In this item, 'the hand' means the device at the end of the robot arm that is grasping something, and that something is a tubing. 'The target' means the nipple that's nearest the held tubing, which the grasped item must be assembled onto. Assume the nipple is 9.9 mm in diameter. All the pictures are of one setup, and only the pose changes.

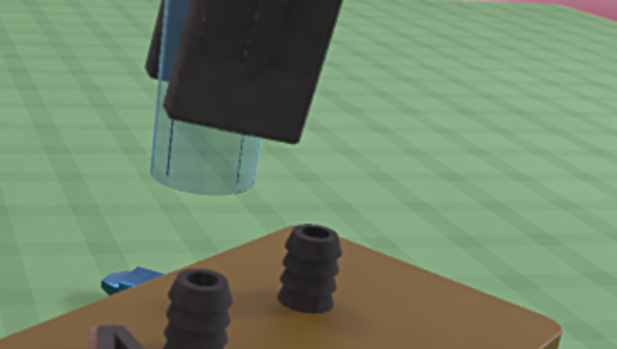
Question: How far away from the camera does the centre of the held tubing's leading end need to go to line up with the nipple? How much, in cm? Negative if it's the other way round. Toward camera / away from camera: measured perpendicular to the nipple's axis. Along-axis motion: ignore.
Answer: 0.2

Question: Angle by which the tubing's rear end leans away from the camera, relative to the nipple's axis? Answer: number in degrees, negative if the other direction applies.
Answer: 0
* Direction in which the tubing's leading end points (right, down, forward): [-0.08, 0.94, 0.32]

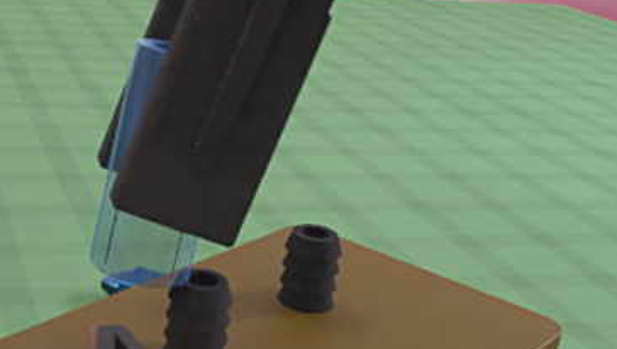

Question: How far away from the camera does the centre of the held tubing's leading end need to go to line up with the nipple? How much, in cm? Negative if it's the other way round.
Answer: 0.1

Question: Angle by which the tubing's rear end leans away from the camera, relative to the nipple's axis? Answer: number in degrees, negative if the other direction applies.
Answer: 6
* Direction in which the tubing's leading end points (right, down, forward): [-0.21, 0.95, 0.23]

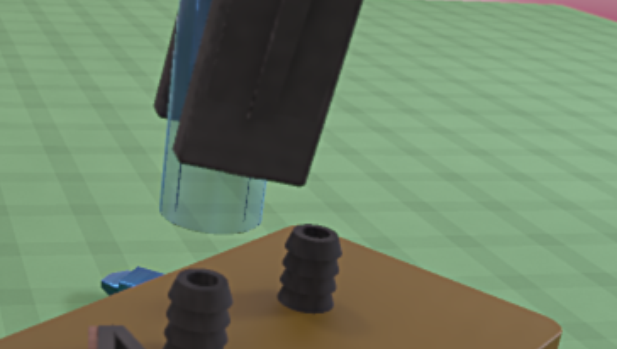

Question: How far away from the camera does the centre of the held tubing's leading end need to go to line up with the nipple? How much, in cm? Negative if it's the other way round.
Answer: 0.0

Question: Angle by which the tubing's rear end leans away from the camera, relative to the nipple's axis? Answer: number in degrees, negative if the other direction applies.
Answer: 0
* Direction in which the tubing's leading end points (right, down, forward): [-0.08, 0.94, 0.32]

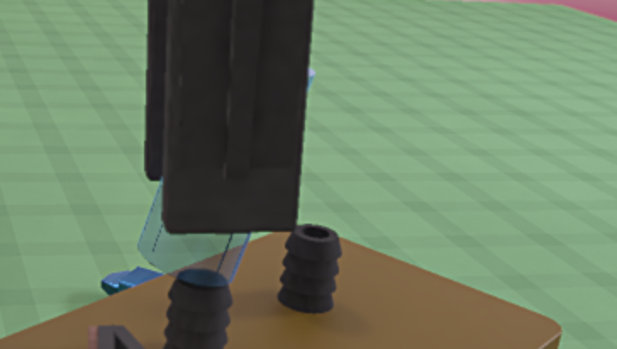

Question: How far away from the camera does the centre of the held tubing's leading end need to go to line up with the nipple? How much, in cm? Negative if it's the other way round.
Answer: 0.1

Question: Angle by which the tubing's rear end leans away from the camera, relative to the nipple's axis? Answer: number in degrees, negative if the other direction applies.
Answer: 2
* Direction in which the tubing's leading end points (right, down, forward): [-0.32, 0.90, 0.29]
